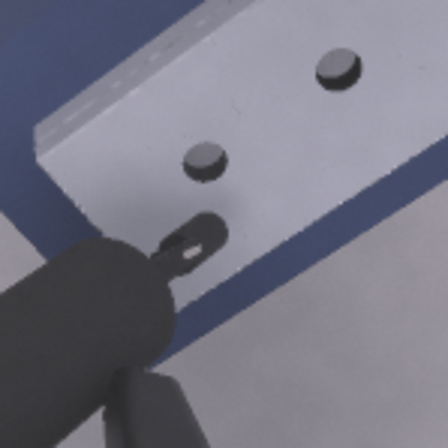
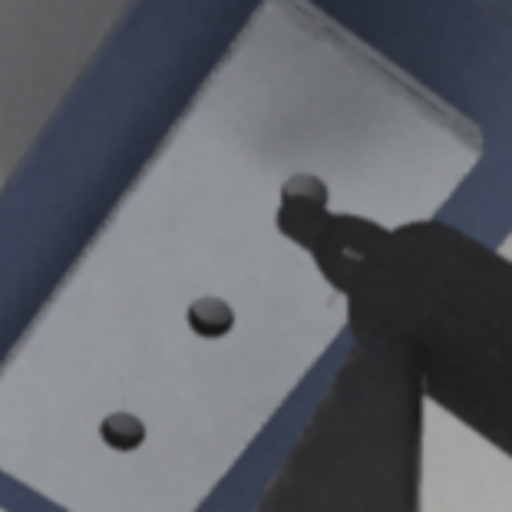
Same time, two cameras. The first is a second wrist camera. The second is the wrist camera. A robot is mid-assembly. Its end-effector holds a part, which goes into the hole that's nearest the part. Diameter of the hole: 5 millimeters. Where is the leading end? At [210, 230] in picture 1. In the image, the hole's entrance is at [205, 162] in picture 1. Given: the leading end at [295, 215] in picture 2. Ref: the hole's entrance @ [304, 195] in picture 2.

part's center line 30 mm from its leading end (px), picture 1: [69, 337]
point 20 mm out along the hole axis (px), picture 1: [227, 256]
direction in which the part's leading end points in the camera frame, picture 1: [0.50, -0.39, 0.77]
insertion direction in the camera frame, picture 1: [-0.02, -0.58, 0.81]
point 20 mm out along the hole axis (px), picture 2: [287, 273]
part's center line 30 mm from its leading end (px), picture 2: [463, 325]
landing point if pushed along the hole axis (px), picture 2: [304, 175]
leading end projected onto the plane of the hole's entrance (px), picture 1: [198, 179]
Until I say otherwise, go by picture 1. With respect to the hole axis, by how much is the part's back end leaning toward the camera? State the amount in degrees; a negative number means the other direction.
17
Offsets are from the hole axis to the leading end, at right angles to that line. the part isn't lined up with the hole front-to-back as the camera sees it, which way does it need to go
forward, toward the camera
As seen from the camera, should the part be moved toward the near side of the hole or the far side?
near
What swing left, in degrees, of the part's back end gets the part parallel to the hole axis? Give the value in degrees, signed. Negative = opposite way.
-28
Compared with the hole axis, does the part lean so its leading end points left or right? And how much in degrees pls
right, 28°
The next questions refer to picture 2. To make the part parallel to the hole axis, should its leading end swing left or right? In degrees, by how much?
right, 32°
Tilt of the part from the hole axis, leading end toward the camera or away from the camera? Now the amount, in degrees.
away, 9°
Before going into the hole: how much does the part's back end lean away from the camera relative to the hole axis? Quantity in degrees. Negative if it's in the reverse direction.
-9
